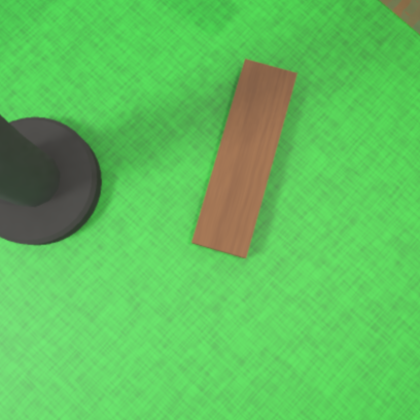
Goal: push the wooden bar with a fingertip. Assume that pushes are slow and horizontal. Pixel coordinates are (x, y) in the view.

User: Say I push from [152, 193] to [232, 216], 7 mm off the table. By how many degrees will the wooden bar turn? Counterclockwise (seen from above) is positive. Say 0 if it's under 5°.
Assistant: 24
